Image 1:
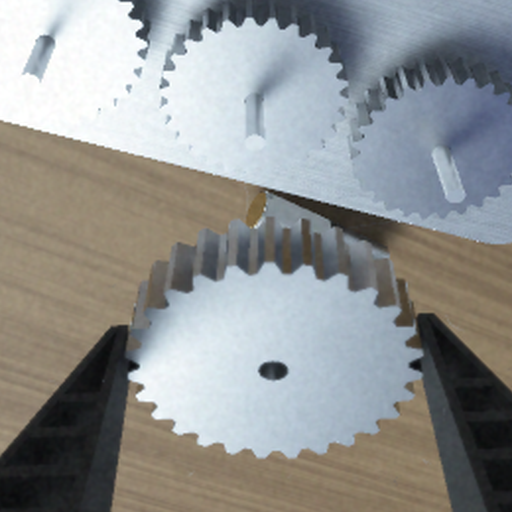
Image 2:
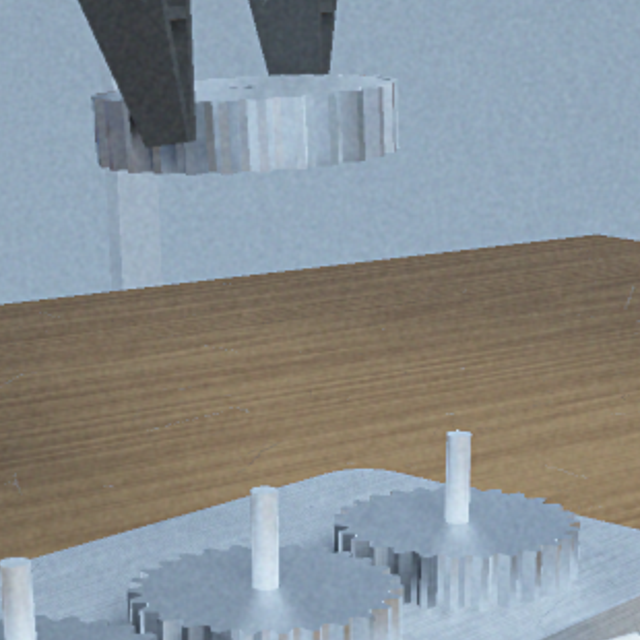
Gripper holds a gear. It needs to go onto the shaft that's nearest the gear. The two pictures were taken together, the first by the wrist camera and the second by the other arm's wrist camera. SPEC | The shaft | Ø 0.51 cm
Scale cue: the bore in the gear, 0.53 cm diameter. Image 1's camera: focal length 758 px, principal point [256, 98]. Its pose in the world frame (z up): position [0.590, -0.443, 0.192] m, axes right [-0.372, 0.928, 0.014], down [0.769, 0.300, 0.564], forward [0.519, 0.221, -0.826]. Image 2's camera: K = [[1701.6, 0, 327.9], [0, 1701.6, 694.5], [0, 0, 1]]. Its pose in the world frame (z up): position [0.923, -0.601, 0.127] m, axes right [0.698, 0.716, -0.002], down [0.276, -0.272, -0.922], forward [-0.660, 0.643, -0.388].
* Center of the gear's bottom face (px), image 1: [273, 321]
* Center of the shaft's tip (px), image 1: [254, 142]
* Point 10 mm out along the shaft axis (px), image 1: [255, 168]
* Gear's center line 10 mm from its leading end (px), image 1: [273, 366]
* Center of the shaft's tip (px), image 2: [264, 490]
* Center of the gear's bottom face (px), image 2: [248, 154]
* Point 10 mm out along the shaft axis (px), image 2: [263, 436]
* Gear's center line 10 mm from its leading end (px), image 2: [244, 93]
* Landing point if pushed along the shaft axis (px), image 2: [254, 484]
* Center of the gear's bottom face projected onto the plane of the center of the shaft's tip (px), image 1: [265, 132]
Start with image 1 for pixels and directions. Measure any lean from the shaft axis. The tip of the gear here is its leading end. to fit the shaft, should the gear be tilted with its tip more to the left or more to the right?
left
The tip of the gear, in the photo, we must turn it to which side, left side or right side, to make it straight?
left
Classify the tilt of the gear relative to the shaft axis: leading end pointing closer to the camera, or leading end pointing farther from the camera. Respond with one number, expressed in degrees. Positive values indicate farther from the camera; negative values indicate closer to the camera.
2
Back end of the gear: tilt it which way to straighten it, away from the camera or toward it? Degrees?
Away from the camera, 2°
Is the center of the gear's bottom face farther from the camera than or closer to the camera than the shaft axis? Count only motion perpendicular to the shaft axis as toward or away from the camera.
Closer
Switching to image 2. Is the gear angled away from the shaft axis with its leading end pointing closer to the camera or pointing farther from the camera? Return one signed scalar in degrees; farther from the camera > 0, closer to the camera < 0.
1
